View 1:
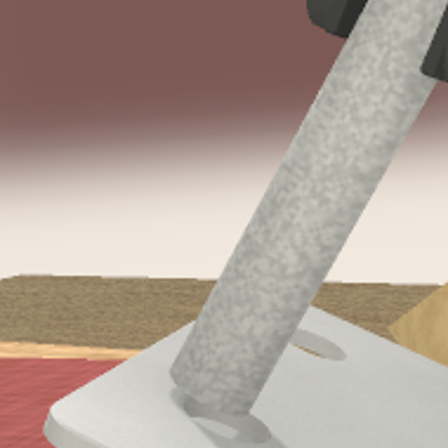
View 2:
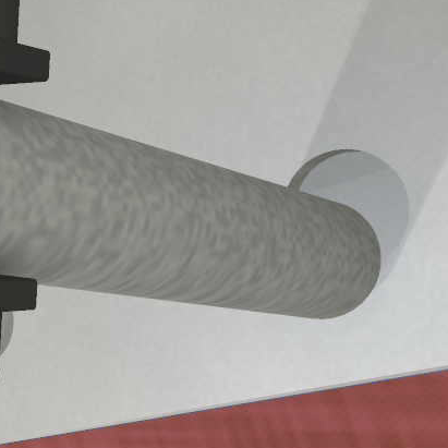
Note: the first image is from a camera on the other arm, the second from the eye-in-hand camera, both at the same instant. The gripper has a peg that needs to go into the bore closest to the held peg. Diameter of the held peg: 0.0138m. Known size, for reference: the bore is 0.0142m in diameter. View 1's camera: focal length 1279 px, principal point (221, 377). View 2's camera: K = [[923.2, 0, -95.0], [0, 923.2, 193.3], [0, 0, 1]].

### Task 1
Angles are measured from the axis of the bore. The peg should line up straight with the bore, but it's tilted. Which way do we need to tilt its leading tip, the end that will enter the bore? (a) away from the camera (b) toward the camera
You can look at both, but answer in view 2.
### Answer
a
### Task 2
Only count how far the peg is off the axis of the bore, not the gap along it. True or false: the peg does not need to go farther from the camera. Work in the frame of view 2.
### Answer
True
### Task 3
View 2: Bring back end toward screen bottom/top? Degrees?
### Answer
Toward screen bottom, 6°
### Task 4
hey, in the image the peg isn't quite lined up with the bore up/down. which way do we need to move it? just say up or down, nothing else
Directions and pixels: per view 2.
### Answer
up
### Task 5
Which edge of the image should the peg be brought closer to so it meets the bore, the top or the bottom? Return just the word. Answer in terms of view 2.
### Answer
top
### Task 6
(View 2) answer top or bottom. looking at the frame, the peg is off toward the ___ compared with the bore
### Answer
bottom
